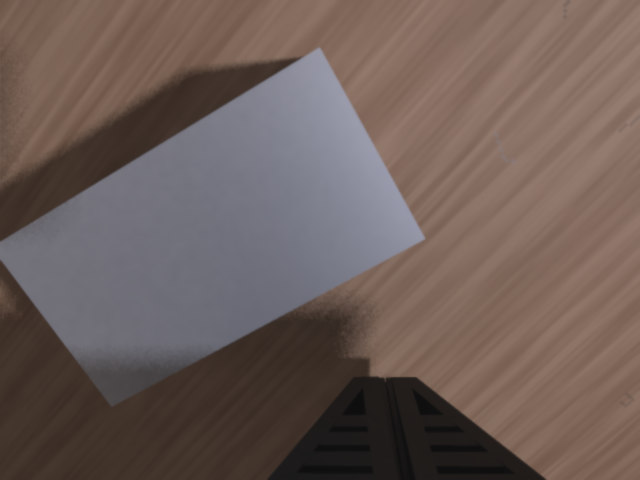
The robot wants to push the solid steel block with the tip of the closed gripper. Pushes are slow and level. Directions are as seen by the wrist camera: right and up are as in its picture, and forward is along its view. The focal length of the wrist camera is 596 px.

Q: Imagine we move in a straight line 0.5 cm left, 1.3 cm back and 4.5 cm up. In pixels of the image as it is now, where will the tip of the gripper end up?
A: (361, 153)

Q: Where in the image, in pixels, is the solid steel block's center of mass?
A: (227, 213)

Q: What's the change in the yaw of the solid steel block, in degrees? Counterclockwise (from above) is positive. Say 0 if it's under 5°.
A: 39

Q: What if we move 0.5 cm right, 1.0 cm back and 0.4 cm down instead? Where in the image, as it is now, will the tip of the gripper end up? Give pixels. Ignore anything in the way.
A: (418, 434)
